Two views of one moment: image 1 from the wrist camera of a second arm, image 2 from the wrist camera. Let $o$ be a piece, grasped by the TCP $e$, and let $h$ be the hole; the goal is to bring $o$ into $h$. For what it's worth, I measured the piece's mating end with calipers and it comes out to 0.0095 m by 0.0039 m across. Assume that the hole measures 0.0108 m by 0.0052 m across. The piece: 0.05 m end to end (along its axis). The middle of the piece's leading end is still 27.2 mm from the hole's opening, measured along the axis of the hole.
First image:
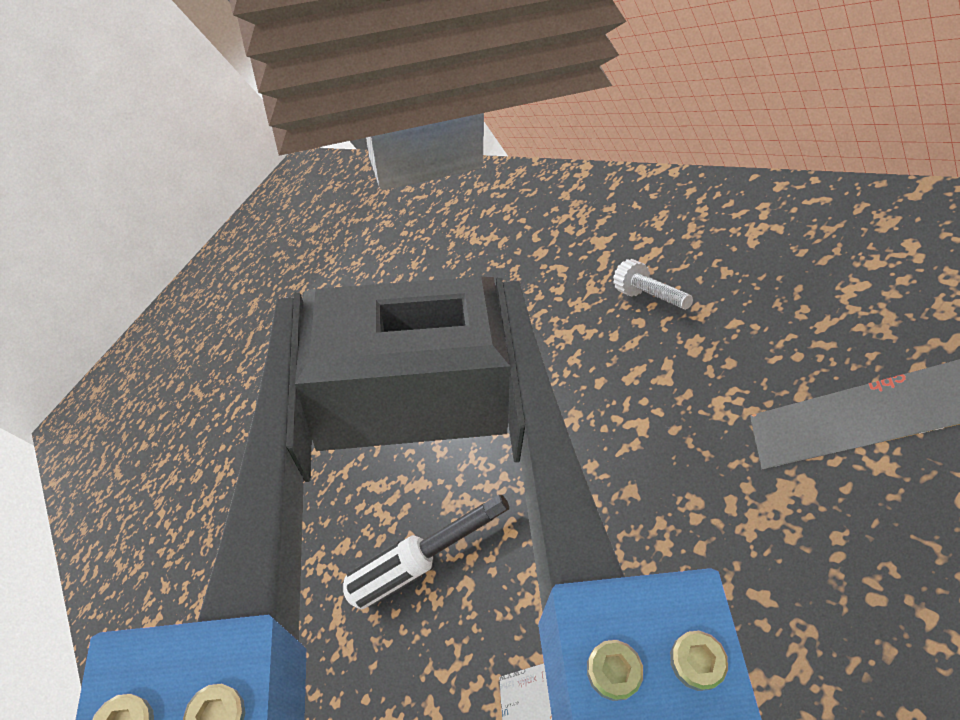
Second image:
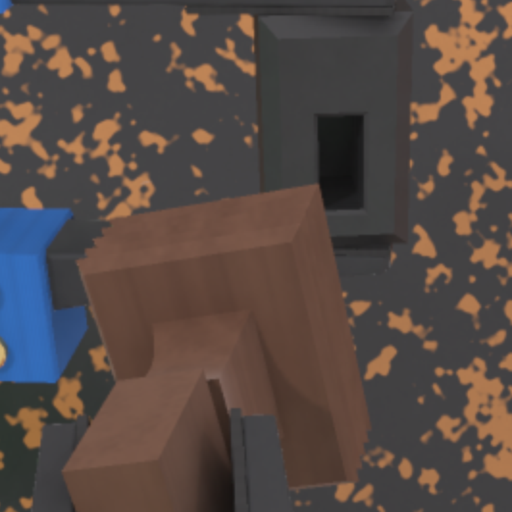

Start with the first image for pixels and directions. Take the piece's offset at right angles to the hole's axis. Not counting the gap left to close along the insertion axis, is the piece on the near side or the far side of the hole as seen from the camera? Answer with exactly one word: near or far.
near
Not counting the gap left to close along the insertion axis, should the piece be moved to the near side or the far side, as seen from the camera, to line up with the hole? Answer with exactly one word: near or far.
far
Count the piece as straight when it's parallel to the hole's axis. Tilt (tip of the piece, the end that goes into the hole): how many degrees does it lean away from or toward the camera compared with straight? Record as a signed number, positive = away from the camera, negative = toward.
13°
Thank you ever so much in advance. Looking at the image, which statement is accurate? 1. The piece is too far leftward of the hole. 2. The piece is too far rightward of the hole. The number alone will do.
2
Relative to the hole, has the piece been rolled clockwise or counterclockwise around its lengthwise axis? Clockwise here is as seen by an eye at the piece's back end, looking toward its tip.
Counterclockwise
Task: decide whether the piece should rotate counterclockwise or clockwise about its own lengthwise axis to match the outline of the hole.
Clockwise
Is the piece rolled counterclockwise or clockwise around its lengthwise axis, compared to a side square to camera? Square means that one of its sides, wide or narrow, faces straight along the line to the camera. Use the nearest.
Counterclockwise
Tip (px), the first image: (426, 165)
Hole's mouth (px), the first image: (421, 312)
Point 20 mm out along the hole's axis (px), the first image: (409, 176)
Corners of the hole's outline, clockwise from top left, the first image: (379, 301), (461, 295), (465, 323), (379, 329)
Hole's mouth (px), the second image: (341, 165)
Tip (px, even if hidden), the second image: (270, 274)
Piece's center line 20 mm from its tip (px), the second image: (229, 361)
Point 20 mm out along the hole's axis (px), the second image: (361, 226)
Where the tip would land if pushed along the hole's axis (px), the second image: (256, 184)
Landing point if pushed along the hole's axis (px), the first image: (440, 367)
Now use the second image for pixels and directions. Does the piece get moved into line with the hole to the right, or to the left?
right
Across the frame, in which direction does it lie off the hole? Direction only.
left
